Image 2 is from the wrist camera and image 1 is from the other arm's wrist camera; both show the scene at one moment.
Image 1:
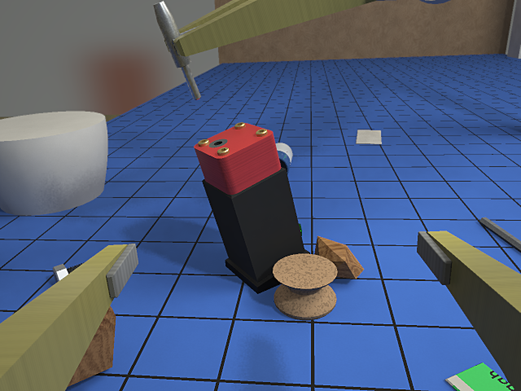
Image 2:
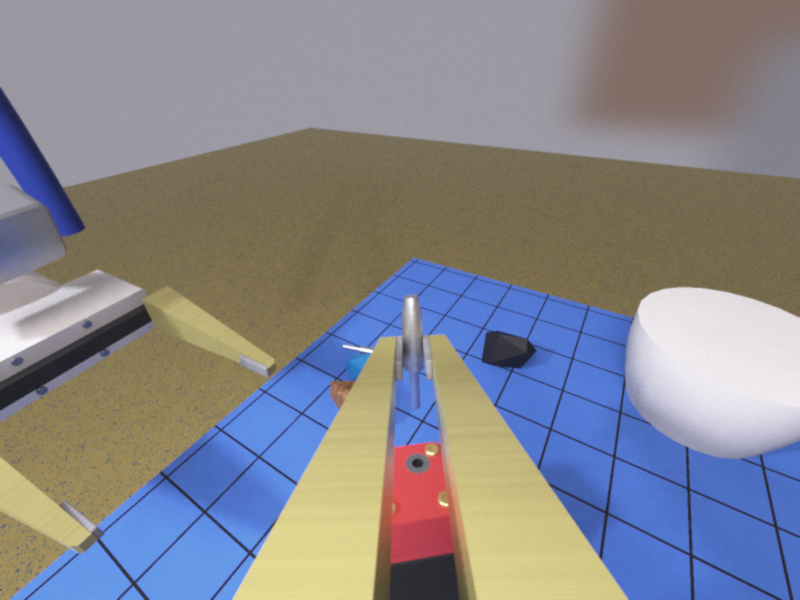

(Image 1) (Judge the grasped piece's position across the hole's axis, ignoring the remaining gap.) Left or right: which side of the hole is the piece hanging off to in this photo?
left
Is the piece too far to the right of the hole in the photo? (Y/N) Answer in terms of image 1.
N
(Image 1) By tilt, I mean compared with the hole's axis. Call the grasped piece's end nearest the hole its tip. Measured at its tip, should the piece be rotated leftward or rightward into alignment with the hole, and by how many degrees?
Leftward, 5°
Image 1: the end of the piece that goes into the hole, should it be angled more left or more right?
left
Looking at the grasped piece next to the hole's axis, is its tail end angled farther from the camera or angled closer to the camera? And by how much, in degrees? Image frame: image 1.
closer, 1 degree
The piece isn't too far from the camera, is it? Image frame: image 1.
No, it isn't.
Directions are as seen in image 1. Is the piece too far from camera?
No
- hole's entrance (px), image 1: [218, 143]
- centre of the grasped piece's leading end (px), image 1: [197, 98]
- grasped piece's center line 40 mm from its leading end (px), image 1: [164, 18]
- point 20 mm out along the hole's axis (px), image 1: [207, 108]
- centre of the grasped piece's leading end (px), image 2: [415, 407]
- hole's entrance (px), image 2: [417, 463]
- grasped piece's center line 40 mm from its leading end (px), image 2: [411, 314]
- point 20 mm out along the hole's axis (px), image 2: [415, 425]
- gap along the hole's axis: 26 mm
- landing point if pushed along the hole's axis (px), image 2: [417, 457]
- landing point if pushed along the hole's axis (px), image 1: [212, 145]
